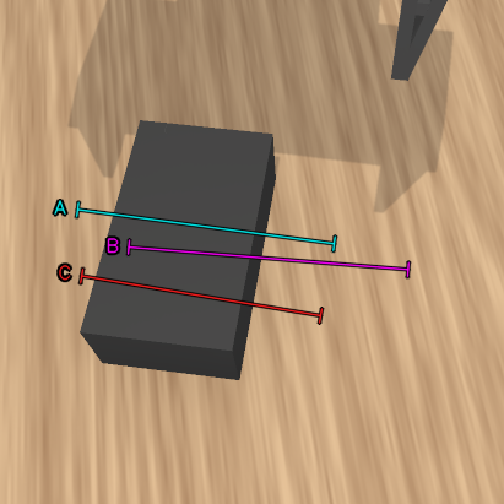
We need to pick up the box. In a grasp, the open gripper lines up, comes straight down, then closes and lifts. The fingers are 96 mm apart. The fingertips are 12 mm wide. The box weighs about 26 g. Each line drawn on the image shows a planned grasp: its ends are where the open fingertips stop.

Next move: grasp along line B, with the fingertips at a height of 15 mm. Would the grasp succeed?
No
